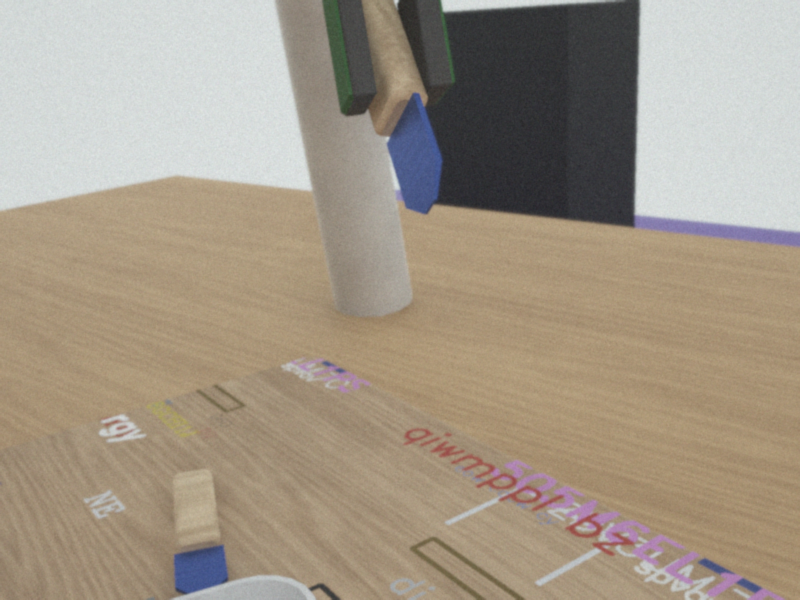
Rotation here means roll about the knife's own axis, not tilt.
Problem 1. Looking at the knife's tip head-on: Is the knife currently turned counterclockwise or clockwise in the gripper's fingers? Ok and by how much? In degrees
18° clockwise

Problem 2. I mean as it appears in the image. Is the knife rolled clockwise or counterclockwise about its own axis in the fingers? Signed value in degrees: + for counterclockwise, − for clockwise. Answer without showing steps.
-18

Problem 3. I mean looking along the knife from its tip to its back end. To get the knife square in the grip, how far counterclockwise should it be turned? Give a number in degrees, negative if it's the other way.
18

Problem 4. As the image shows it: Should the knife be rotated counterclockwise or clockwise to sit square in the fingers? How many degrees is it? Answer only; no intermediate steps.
18° counterclockwise

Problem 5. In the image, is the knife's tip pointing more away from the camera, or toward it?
Toward
